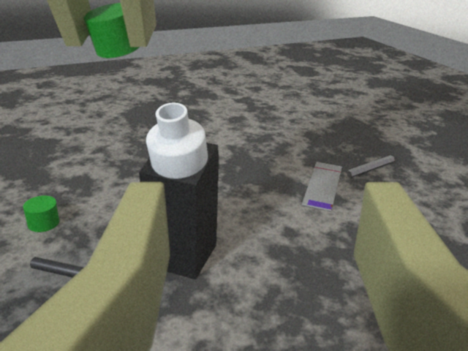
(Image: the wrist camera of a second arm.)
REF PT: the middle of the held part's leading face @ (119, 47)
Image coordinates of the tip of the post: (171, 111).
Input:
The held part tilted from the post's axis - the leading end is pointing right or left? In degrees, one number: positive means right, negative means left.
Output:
+4

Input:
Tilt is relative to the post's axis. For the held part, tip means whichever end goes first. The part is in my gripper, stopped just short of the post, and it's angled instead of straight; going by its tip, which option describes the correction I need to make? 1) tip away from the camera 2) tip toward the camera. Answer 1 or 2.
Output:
1

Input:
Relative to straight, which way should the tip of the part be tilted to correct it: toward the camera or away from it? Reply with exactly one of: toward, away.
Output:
away
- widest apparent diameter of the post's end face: 31 px
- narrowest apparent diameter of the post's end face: 19 px
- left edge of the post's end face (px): (155, 114)
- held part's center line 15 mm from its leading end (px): (109, 18)
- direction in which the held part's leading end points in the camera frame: [0.14, 0.76, 0.63]
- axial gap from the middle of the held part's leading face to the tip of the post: 43 mm
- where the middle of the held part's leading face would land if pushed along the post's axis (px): (136, 117)
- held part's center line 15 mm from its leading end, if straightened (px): (112, 19)
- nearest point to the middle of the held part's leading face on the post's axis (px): (159, 42)
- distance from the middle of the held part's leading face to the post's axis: 20 mm
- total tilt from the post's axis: 8°
